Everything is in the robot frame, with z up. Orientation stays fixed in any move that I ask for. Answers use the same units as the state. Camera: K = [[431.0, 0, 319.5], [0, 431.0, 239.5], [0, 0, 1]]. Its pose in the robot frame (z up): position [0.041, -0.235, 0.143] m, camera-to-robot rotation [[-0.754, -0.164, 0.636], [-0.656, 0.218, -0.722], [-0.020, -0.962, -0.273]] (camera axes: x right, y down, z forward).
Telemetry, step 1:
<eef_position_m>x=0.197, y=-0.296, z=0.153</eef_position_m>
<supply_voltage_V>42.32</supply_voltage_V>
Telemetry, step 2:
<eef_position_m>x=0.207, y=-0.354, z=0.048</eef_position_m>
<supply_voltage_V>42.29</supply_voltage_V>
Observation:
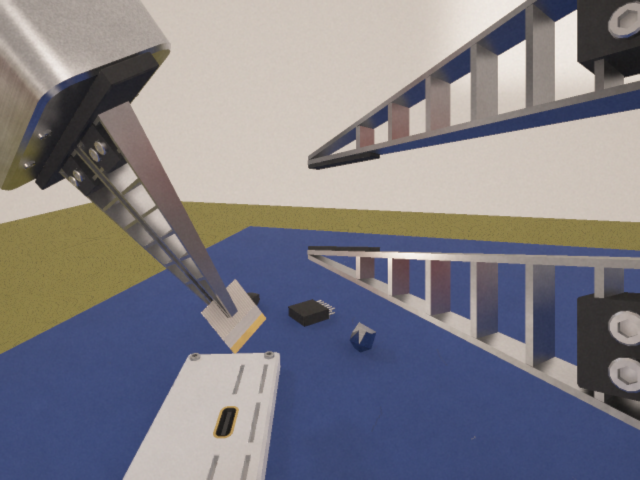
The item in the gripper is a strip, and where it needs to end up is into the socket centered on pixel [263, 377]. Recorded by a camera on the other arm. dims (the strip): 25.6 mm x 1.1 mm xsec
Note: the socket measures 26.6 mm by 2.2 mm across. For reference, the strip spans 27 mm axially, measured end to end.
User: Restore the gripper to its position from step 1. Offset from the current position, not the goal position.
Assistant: x=-0.010, y=0.058, z=0.105
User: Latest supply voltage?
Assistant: 42.29 V
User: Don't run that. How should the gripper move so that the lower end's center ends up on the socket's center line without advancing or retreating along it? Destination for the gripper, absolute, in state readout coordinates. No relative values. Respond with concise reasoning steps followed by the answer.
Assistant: Now at x=0.207, y=-0.354, z=0.048
Move by x=-0.004, y=-0.003, z=0.000
x: 0.207 - 0.004 = 0.203
y: -0.354 - 0.003 = -0.357
z: 0.048 + 0.000 = 0.048
Answer: x=0.203, y=-0.357, z=0.048
